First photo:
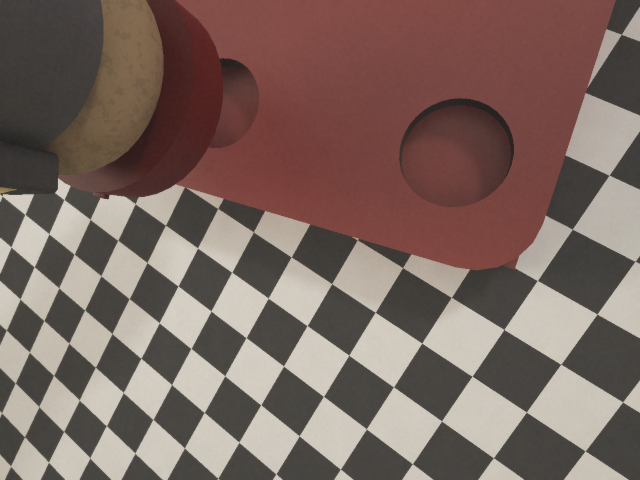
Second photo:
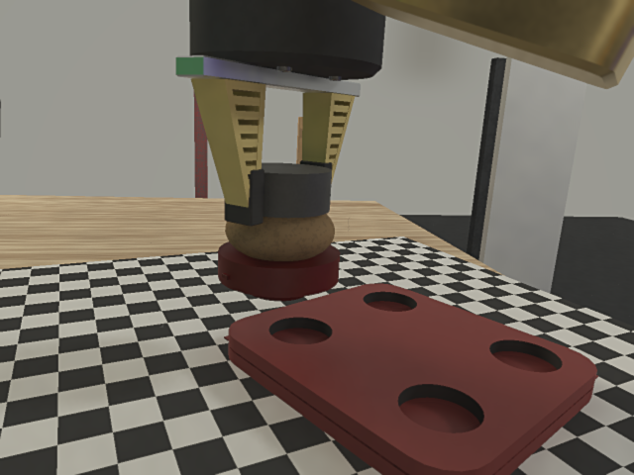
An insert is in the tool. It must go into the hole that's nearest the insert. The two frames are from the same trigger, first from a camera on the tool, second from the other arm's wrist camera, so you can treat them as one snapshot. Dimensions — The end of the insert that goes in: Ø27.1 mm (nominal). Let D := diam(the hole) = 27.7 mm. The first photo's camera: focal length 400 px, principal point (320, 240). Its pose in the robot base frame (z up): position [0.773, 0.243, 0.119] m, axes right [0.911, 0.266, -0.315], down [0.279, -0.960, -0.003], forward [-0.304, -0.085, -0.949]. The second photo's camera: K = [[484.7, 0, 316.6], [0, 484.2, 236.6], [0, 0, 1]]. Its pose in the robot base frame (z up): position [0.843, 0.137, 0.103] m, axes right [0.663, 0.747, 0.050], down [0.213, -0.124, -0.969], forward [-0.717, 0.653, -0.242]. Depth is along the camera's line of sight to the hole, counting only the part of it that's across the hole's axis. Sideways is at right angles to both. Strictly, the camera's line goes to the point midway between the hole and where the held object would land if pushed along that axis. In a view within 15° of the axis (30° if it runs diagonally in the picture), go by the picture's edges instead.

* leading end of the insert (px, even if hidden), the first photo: (155, 107)
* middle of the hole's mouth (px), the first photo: (218, 103)
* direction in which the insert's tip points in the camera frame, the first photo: [0.32, 0.00, 0.95]
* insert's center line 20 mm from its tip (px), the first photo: (92, 79)
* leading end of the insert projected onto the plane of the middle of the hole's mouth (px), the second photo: (277, 329)
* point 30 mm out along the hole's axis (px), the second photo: (303, 264)
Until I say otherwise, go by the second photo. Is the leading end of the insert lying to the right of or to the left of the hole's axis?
left
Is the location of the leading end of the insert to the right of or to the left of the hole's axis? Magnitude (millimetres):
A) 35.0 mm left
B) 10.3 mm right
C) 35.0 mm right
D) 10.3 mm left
D
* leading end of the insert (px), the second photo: (278, 290)
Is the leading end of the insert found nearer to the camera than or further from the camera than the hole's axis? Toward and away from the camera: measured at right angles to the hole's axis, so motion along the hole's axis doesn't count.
nearer
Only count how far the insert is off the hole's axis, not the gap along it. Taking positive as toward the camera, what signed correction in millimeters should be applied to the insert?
-0.6 mm
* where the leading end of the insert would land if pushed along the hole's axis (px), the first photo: (196, 126)
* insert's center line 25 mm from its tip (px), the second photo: (280, 232)
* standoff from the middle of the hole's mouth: 18.4 mm
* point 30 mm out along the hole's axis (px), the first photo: (148, 62)
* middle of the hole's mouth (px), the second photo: (300, 330)
